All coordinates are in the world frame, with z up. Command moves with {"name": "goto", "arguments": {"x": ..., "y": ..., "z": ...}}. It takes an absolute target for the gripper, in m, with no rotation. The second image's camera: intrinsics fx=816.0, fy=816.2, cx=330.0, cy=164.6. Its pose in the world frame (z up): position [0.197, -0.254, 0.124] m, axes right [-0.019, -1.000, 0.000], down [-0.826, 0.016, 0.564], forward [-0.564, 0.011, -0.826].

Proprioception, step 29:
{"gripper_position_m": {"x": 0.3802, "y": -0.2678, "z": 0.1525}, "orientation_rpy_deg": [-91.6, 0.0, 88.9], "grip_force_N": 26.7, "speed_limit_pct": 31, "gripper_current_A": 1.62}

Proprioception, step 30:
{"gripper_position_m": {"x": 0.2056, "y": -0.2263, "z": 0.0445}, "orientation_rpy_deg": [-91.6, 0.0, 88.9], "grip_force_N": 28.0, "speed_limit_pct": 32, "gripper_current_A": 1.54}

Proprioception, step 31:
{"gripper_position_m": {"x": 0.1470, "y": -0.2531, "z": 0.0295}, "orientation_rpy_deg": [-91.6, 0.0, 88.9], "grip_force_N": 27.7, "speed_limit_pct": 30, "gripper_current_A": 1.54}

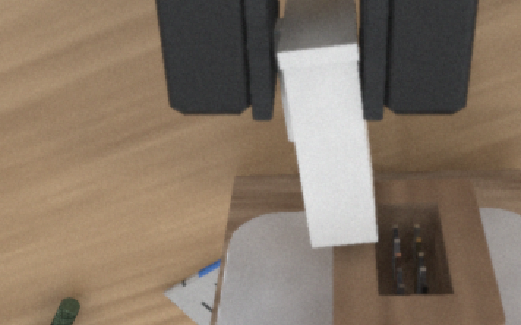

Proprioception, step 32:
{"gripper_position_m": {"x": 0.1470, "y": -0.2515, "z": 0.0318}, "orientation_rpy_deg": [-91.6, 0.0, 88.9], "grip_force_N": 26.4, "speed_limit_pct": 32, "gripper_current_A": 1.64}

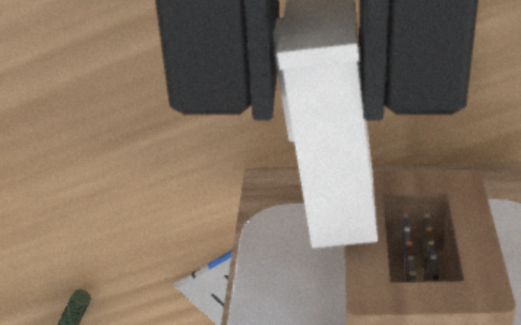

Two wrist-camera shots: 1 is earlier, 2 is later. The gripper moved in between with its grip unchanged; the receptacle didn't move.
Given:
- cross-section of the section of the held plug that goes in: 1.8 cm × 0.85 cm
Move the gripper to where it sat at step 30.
{"name": "goto", "arguments": {"x": 0.2056, "y": -0.2263, "z": 0.0445}}
